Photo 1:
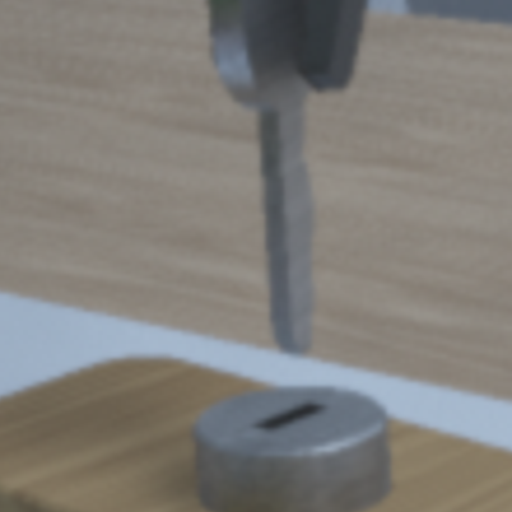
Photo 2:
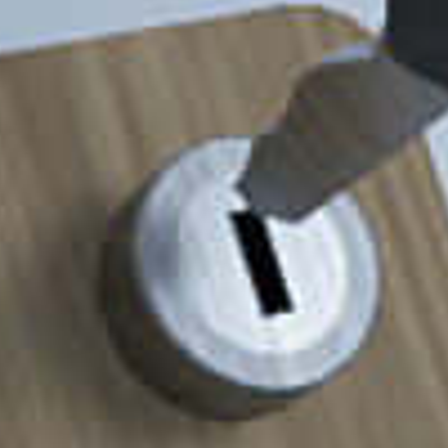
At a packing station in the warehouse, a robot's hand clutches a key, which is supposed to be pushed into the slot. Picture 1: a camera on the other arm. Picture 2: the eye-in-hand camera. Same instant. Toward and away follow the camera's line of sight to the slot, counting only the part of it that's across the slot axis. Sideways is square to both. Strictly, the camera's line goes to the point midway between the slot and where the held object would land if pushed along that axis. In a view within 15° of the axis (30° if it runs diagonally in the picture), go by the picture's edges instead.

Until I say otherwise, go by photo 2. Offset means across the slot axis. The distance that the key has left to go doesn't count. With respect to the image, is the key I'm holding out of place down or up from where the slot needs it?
up

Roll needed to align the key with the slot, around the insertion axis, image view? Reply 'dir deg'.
cw 24

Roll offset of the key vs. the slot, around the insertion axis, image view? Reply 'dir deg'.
ccw 24

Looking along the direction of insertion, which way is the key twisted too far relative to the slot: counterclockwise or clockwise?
counterclockwise

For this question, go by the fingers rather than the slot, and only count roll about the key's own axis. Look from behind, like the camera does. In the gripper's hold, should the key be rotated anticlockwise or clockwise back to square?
It should be rotated anticlockwise by 6 degrees.
